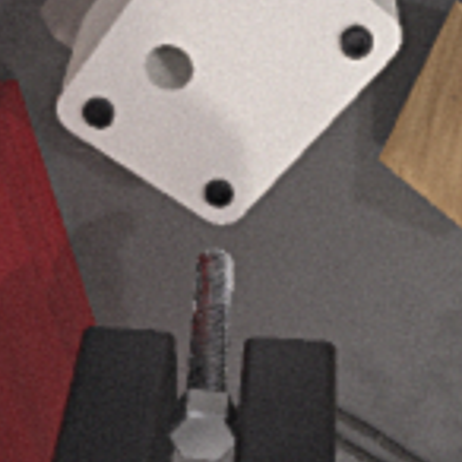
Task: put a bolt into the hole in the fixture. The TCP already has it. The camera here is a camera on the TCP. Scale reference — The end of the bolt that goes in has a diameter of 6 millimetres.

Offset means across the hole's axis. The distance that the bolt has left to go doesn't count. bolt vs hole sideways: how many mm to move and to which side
10.1 mm, left

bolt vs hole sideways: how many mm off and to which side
10.1 mm, right

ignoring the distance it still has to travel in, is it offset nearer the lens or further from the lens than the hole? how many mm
further from the lens, 33.0 mm
